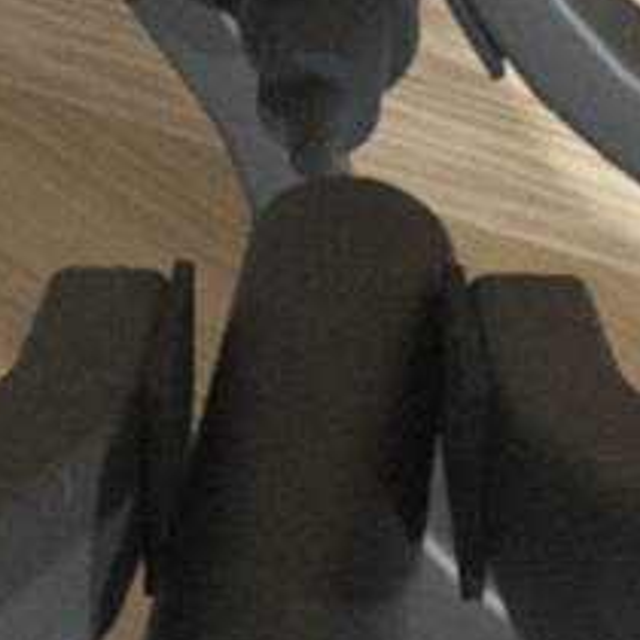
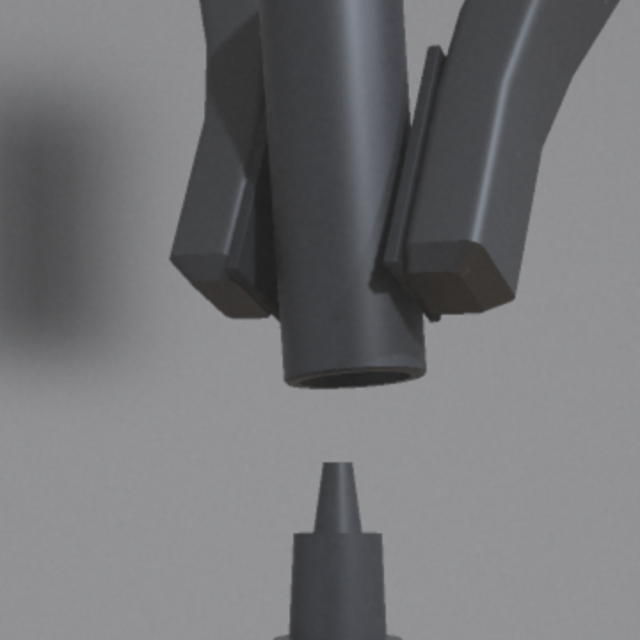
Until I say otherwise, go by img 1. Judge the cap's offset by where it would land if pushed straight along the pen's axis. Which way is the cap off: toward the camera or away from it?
Away from the camera, 2.2 mm.
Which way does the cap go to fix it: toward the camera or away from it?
Toward the camera, 2.2 mm.
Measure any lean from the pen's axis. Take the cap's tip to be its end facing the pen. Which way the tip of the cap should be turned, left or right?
It should be turned to the left.
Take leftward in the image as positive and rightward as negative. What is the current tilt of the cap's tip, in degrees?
-3°
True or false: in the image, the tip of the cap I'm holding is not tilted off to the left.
True
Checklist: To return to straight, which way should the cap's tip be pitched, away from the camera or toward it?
The tip should be pitched 2° away from the camera.
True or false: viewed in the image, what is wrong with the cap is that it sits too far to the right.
True
